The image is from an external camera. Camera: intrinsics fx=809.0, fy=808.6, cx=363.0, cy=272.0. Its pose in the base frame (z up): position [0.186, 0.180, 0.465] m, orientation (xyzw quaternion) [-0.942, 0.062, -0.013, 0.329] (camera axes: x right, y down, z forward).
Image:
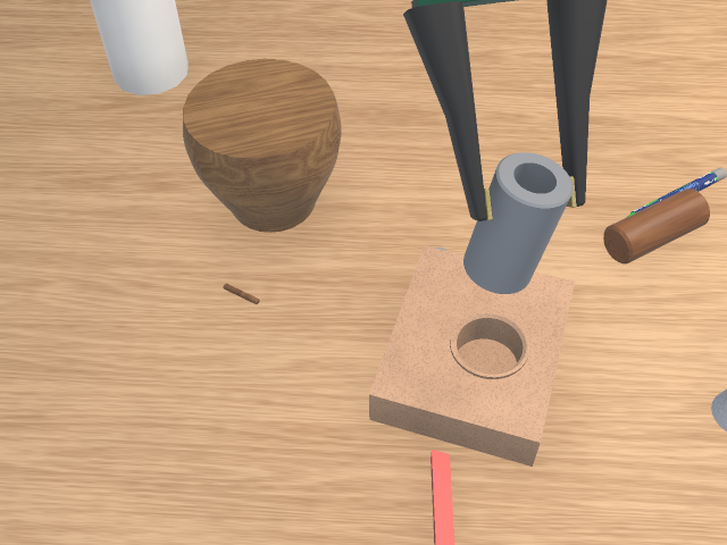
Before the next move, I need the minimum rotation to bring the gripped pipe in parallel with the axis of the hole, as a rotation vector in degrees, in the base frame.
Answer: [0, -9, 0]
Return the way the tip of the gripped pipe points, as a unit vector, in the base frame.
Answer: [-0.16, 0.00, -0.99]
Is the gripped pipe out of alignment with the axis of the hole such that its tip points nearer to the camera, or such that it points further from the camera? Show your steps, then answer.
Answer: Tip at [497, 266]
50 mm back along its center line: [523, 204]
If it were straight, that would be at [508, 205]
The difference has a component of 3.9 px further from the camera
At about 1.41 px/mm, that's 3.9 / 1.41 = 2.8 mm
Its top leans asin(2.8 / 50) = 3° that way, so its tip points nearer to the camera
Final answer: nearer
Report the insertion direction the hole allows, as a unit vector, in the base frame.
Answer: [0.00, 0.00, -1.00]
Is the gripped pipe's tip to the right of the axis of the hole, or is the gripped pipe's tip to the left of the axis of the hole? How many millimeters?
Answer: 3.8 mm left
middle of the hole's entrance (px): [489, 343]
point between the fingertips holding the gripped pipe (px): [527, 212]
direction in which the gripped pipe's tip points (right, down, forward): [-0.14, 0.63, 0.76]
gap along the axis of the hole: 75.2 mm
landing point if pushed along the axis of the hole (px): [484, 341]
